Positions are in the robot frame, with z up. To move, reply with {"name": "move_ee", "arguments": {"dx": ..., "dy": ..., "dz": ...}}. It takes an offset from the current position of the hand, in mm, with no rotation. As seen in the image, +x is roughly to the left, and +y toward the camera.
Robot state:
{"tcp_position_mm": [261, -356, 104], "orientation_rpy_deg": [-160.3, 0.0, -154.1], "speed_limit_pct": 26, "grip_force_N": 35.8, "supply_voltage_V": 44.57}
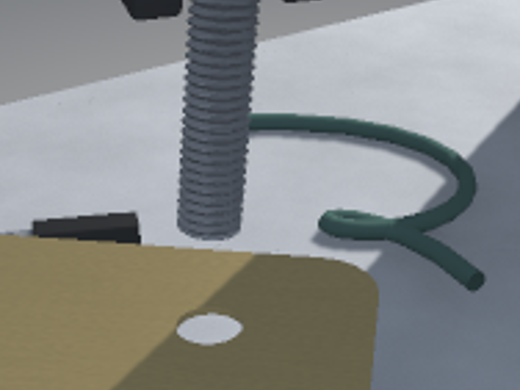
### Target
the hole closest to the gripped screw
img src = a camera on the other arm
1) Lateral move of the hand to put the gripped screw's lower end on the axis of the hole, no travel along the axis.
{"name": "move_ee", "arguments": {"dx": 1, "dy": -2, "dz": 0}}
